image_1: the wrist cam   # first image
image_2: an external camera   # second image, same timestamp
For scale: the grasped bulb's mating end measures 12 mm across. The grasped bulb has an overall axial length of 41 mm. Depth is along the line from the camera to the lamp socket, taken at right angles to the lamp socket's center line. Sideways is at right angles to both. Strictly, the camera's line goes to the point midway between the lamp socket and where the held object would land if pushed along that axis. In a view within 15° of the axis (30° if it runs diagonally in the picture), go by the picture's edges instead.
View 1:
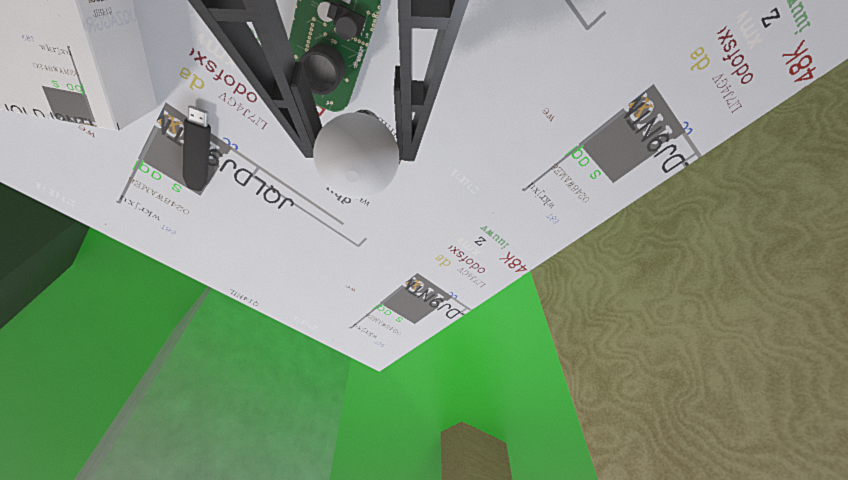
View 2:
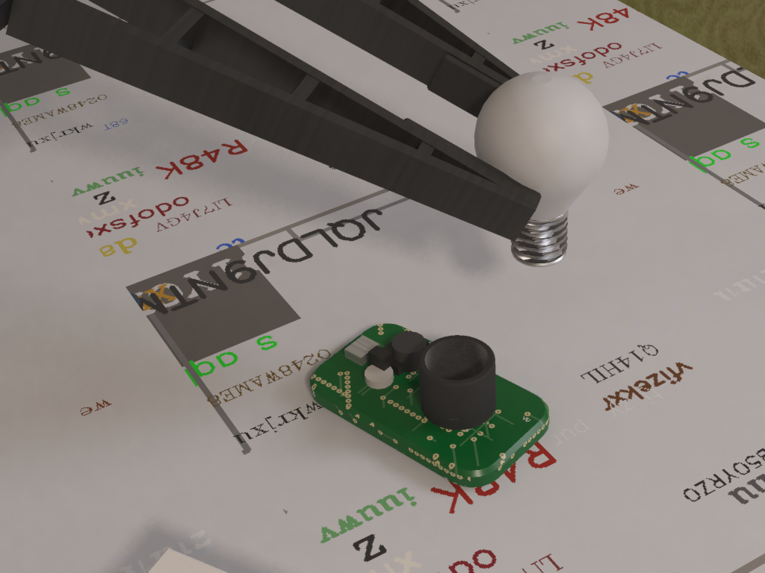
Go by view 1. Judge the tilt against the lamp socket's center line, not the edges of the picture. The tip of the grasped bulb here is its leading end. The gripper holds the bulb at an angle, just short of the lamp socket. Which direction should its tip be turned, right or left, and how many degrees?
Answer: Right, 1.7 degrees
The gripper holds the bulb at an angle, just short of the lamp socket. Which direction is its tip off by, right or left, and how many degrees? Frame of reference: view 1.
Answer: Left, 1.7 degrees
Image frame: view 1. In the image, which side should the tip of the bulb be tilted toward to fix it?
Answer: Right
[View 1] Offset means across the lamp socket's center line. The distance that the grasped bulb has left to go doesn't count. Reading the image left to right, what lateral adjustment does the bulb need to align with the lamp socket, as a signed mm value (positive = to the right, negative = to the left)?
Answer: -23.2 mm
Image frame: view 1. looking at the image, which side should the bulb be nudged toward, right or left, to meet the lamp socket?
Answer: left
